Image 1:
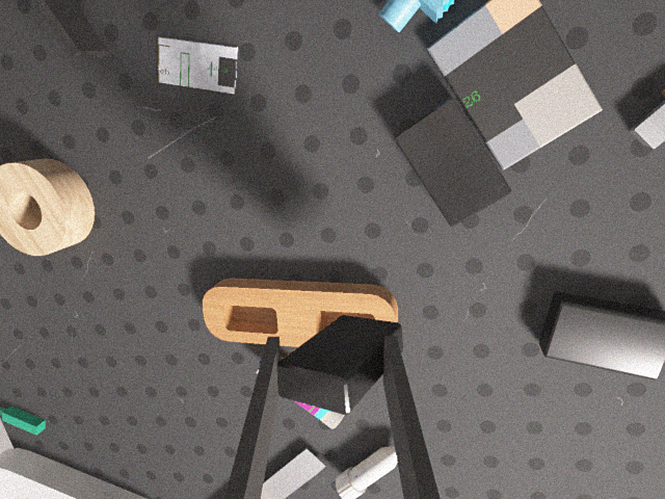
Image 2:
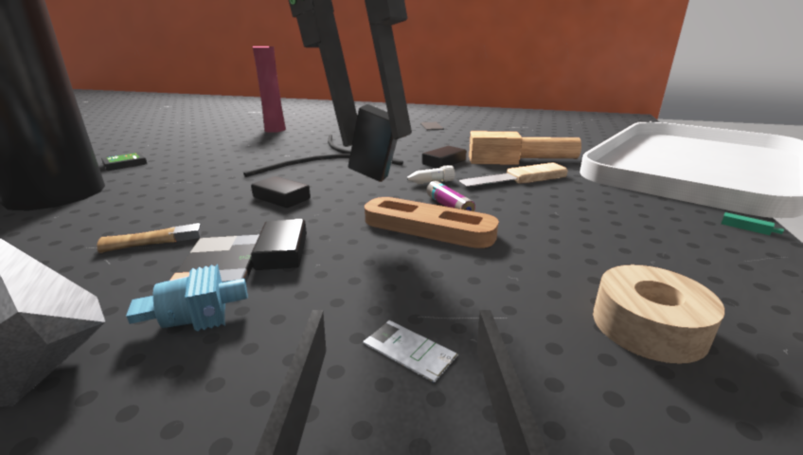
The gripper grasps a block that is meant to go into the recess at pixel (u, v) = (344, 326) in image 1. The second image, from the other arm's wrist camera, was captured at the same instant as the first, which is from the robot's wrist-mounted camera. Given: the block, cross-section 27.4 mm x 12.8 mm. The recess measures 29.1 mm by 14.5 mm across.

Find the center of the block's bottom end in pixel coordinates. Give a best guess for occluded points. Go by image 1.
(371, 332)

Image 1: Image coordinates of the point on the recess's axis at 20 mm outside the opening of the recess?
(335, 347)

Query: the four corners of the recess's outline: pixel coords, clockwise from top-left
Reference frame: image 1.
(314, 310), (375, 314), (375, 342), (316, 337)

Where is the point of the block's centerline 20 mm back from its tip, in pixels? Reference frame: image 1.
(346, 355)

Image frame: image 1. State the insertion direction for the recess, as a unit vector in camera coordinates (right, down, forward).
[0.23, -0.30, 0.92]

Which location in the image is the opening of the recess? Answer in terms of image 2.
(397, 206)

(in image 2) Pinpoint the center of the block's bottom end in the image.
(367, 172)

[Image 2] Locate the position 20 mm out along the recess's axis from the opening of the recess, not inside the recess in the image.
(397, 180)

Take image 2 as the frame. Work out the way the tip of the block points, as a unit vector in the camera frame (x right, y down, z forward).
[-0.24, 0.78, 0.57]

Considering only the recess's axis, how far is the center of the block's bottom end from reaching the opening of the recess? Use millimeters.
27.6 mm

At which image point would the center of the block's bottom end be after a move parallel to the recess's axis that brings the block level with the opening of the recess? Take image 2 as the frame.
(369, 208)

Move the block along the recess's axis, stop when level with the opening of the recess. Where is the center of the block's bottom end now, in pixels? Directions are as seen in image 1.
(380, 303)

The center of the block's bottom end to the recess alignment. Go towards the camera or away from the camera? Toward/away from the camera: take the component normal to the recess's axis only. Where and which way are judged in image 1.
Away

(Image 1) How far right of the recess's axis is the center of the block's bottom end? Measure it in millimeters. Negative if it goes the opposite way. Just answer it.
+11.5

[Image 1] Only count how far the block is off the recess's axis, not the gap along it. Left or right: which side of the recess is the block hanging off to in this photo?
right

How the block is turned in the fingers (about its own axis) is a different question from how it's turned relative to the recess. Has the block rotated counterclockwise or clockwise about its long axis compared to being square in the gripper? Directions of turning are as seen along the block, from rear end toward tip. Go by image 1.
Counterclockwise

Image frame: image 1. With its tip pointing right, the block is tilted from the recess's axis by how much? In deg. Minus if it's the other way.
+17.3

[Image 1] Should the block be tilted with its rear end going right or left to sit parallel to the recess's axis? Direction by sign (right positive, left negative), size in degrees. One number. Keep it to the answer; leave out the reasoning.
+17.3

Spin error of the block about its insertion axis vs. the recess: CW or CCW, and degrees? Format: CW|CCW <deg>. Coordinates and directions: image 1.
CCW 4.0

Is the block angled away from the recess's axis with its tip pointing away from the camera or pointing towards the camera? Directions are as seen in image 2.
Away

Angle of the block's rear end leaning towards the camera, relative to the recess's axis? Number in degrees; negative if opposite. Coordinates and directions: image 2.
+11.0

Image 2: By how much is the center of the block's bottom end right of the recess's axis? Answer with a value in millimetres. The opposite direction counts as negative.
-21.0

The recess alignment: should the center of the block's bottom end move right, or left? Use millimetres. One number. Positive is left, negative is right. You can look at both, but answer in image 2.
-21.0
